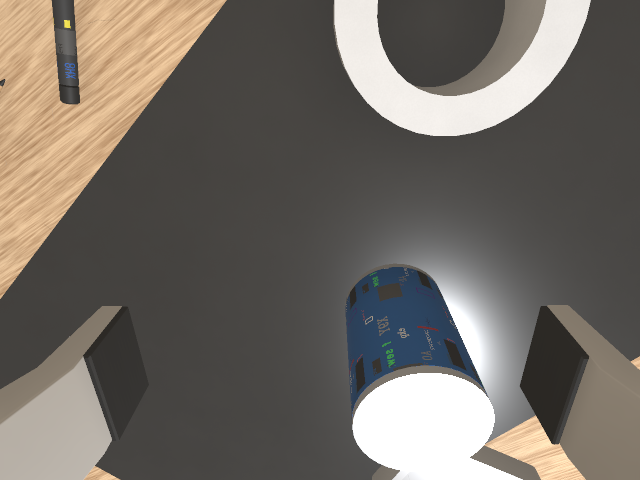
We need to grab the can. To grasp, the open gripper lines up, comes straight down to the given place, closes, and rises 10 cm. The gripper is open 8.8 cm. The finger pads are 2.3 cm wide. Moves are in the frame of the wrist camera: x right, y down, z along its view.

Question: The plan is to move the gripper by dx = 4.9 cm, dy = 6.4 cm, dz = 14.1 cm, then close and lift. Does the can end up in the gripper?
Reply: Yes.
